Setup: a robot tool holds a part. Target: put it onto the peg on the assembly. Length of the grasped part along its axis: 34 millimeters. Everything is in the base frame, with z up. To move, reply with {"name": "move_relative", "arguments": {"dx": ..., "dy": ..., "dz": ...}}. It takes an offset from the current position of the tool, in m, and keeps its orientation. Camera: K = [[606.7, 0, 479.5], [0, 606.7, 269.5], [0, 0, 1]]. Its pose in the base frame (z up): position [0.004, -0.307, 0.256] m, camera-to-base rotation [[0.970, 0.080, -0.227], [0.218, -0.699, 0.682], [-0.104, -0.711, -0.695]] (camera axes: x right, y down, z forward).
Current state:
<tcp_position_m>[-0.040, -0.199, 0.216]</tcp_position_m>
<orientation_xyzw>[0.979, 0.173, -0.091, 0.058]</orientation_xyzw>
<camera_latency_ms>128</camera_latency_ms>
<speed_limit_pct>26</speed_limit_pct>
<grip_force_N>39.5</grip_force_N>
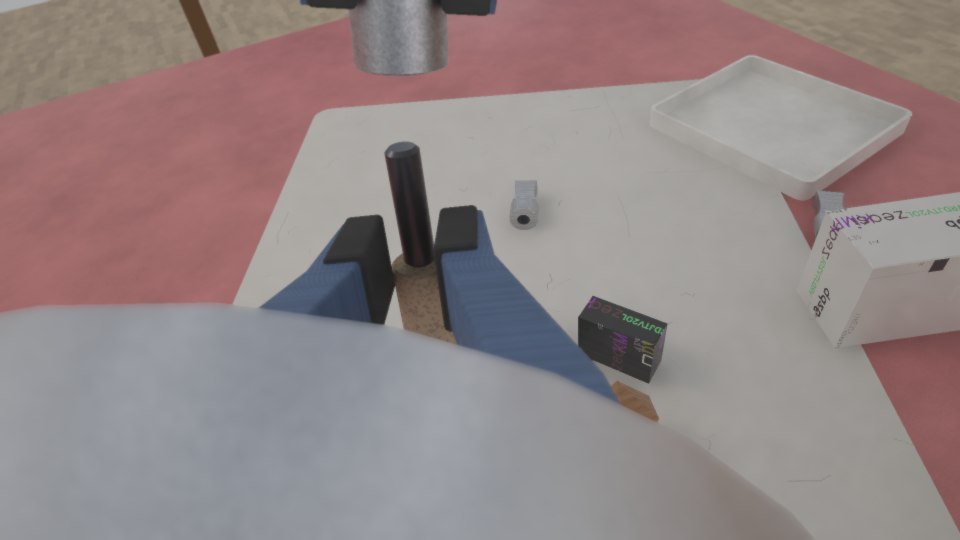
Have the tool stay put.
{"name": "move_relative", "arguments": {"dx": 0.000, "dy": 0.000, "dz": 0.000}}
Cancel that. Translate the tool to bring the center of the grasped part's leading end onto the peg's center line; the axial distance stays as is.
{"name": "move_relative", "arguments": {"dx": -0.003, "dy": 0.000, "dz": 0.000}}
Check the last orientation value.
[0.979, 0.173, -0.091, 0.058]
